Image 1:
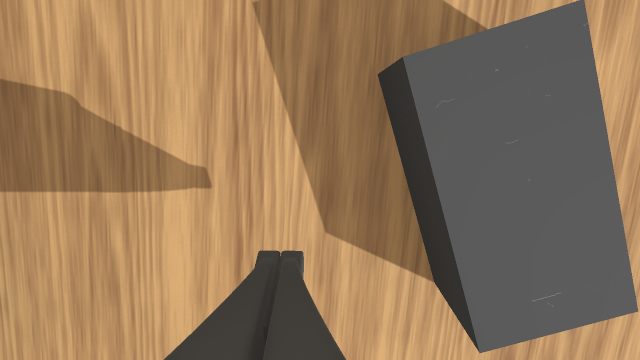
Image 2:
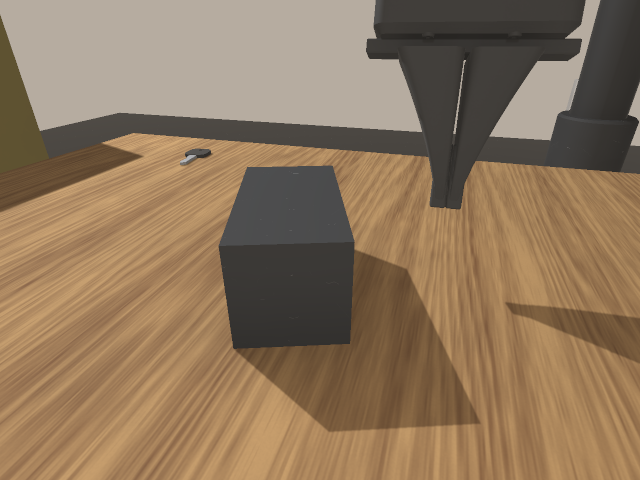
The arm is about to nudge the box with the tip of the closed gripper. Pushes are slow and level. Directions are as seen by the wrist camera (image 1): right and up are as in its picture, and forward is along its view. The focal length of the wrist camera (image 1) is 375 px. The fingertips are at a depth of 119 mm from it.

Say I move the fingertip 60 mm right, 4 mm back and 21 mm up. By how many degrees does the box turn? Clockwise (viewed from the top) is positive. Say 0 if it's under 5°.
0
